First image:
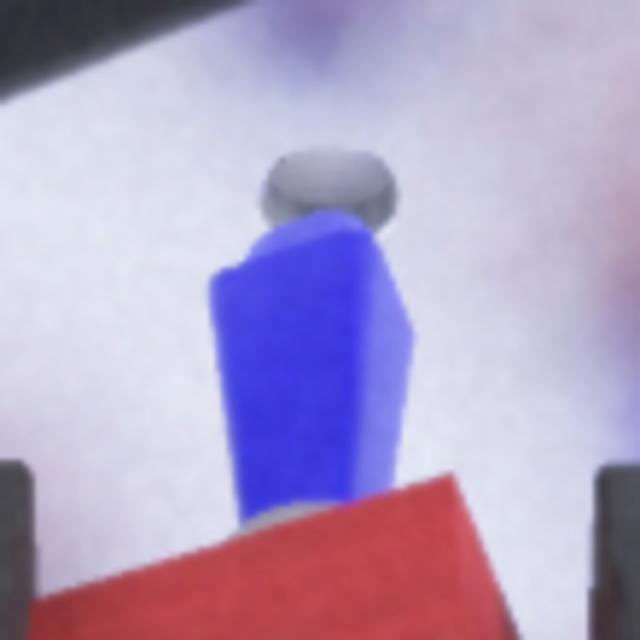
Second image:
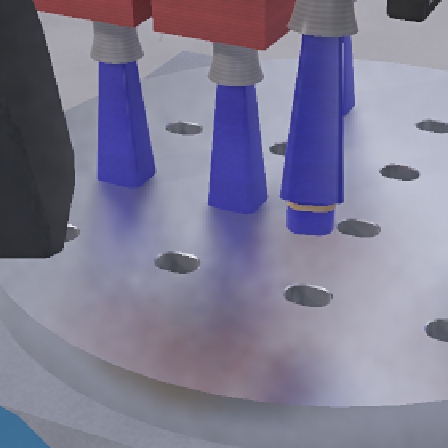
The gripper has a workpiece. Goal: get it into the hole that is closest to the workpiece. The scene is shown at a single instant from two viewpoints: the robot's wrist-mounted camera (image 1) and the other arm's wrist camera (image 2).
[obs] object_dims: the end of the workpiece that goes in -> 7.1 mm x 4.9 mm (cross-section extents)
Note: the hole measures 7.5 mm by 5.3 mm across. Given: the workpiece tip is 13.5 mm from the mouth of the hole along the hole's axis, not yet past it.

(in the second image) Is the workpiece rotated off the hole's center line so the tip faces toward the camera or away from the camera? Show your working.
If it were straight, the workpiece would be seen about 59° from end-on
It's seen about 65° from end-on
Its back end leans 65 - 59 = 6° away from the camera, so its tip points toward the camera
Final answer: Toward

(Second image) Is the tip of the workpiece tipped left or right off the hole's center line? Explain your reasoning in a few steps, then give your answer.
Tip at (309, 228)
30 mm back along its center line: (323, 25)
If it were straight, that would be at (314, 32)
The difference has a component of 8.7 px right
At about 7.52 px/mm, that's 8.7 / 7.52 = 1.2 mm
Its back end leans asin(1.2 / 30) = 2° that way, so its tip points left
Final answer: Left

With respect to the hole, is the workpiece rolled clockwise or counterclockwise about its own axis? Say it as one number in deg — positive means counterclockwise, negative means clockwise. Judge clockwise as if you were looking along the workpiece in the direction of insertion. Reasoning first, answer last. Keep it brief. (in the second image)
Across its tip, its midline runs from (286, 226) to (333, 230)
Matched to the hole, that would run from (288, 223) to (332, 233)
So it's rolled about 20° counterclockwise
Final answer: +20

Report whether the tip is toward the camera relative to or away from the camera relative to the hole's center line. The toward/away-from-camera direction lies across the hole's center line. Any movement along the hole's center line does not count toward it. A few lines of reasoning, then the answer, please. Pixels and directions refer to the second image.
The second image: tip at (309, 228), hole at (307, 295)
The first image: tip at (311, 257), hole at (330, 199)
Let g be the gap along the axis, d the offset away from the second image's camera, and s the offset to the right in the second image
s ≈ 0.1 mm
In the second image it looks 9.8 mm out along the axis: 0.82 g + 0.57 d = 9.8
In the first image it looks 3.0 mm out along the axis: 0.38 g + 0.86 d + 0.34 s = 3.0
Solving: g = 13.8 mm, d = -2.6 mm
Final answer: Toward
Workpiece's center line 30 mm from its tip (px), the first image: (310, 589)
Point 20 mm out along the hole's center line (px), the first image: (330, 350)
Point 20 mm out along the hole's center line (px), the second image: (310, 181)
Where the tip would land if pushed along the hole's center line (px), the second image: (308, 304)
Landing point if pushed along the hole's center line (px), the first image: (312, 160)
